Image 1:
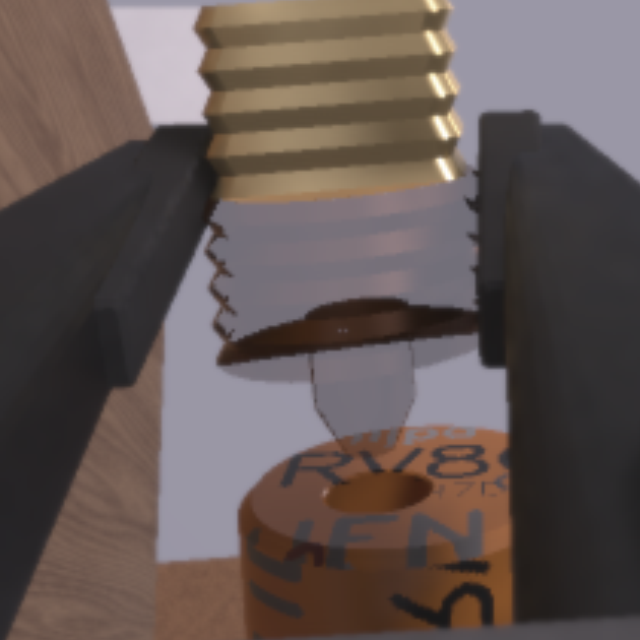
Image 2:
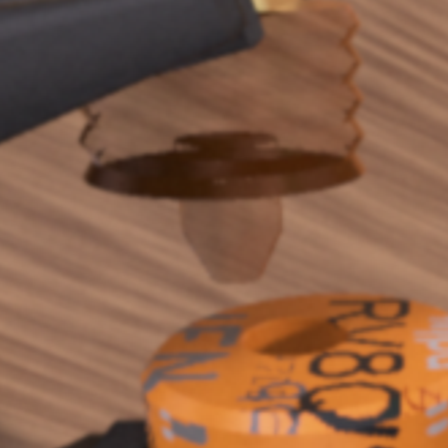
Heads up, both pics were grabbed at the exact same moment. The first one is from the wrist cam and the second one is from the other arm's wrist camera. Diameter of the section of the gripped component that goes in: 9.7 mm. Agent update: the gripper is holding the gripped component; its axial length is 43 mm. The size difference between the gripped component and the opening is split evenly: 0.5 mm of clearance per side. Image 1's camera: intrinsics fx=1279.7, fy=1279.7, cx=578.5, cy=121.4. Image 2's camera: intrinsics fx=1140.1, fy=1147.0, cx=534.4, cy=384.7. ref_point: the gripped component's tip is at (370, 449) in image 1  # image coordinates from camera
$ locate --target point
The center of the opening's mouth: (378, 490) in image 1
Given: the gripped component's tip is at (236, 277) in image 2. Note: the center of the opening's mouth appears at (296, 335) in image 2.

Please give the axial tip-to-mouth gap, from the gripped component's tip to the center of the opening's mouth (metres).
0.0064
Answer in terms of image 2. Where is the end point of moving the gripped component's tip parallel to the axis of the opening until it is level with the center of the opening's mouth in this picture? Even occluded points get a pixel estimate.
(243, 337)
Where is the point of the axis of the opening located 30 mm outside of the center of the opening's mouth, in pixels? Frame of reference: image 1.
(362, 196)
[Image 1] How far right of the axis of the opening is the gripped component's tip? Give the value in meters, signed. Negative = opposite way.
-0.0006
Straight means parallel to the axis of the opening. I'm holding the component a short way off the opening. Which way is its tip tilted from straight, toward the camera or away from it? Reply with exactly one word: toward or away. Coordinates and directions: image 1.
toward
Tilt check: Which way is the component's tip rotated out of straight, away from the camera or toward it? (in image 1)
The tip is rotated 2° toward the camera.
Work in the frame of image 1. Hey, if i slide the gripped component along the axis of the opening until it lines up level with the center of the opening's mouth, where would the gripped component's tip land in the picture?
(373, 513)
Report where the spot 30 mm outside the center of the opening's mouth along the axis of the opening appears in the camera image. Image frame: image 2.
(268, 32)
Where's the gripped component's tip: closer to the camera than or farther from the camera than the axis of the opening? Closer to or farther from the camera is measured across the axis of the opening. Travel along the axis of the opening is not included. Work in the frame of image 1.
closer
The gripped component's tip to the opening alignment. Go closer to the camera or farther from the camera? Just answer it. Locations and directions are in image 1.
farther
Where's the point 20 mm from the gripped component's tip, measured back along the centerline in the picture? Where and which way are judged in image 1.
(350, 244)
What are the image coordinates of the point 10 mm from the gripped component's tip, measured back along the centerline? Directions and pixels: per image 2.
(228, 178)
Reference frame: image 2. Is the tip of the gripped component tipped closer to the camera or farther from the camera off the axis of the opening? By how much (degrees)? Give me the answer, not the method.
2° closer
